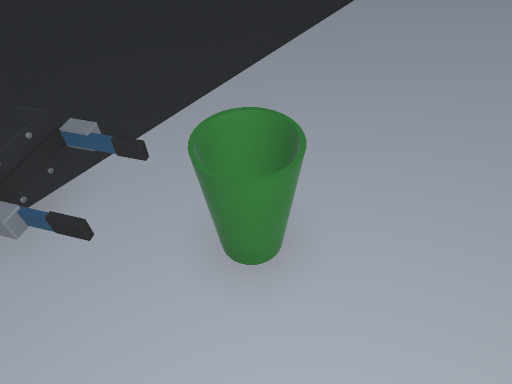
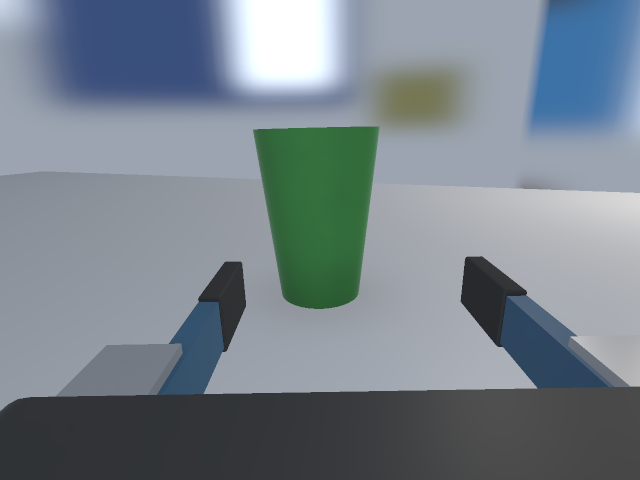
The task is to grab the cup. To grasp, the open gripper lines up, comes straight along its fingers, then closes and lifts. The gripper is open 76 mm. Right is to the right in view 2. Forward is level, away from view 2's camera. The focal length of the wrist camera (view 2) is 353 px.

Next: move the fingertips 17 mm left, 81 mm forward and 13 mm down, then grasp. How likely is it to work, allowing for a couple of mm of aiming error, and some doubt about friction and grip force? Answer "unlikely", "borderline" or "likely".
borderline
